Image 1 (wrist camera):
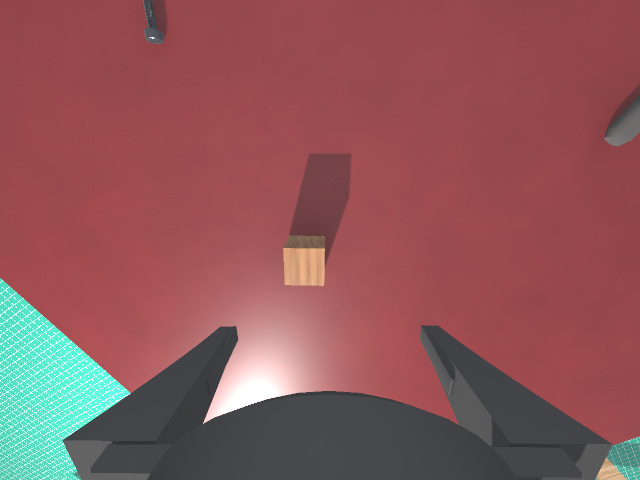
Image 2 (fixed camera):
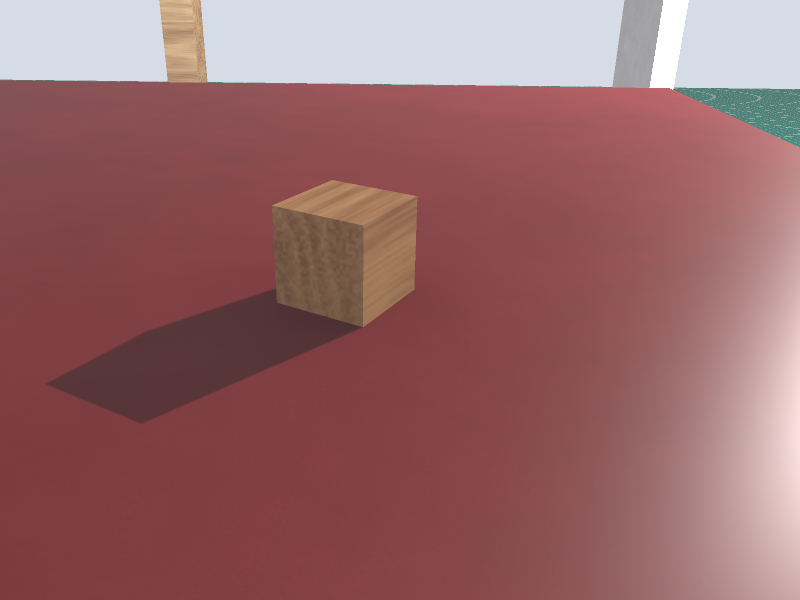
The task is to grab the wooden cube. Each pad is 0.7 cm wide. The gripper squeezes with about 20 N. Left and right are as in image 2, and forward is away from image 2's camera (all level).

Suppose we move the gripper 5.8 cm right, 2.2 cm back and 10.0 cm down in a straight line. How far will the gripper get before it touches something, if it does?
About 11.2 cm
